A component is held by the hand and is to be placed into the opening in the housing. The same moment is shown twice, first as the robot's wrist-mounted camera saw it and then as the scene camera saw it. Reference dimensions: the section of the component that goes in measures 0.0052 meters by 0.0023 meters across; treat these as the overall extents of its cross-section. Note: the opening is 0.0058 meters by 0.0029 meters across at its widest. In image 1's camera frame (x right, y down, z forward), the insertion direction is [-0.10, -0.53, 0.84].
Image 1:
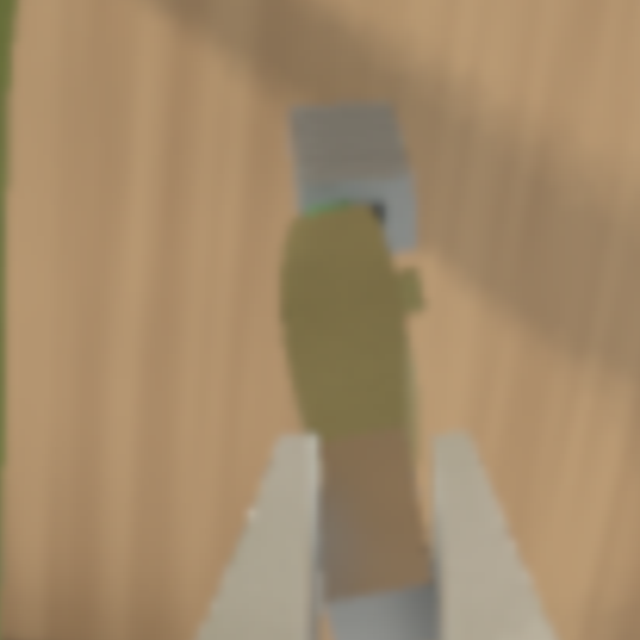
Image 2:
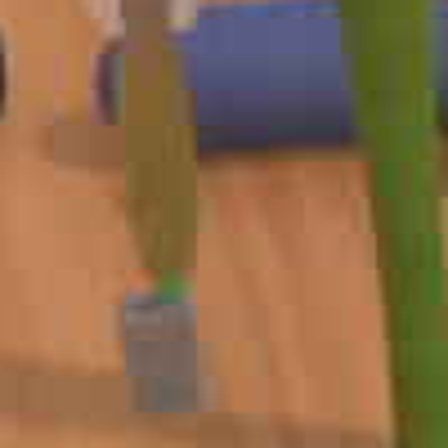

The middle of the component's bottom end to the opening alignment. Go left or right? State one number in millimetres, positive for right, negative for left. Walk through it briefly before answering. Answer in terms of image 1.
Tip at [331, 209], opening at [358, 218]
Gap along the axis ≈ 1.0 mm
Pushed straight in, it lands at [330, 204]
Its miss has a component of 24.5 px left
Scale that way ≈ 9.85 px/mm
Offset = 24.5 / 9.85 = 2.5 mm
Answer: 2.5
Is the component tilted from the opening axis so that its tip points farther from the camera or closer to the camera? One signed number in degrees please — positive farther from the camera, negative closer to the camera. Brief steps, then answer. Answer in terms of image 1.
If it were straight, the component would be seen about 28° from end-on
It's seen about 25° from end-on
Its rear end leans 28 - 25 = 3° closer to the camera, so its tip points farther from the camera
Answer: 3
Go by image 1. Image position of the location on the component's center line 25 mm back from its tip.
[346, 328]
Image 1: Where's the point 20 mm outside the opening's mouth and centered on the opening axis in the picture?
[378, 320]
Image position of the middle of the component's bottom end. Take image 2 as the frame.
[170, 298]
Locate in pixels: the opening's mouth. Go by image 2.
[152, 302]
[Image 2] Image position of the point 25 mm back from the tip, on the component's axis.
[157, 166]
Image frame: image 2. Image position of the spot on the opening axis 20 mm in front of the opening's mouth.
[136, 195]
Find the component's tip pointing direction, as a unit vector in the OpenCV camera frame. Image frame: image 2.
[0.11, 0.89, 0.44]
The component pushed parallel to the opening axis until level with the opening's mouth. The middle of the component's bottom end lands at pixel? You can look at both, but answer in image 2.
[171, 303]
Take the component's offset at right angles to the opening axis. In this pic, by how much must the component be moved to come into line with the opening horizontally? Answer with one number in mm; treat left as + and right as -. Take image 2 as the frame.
+3.0 mm
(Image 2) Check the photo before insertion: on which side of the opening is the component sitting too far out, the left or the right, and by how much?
The right, 3.0 mm
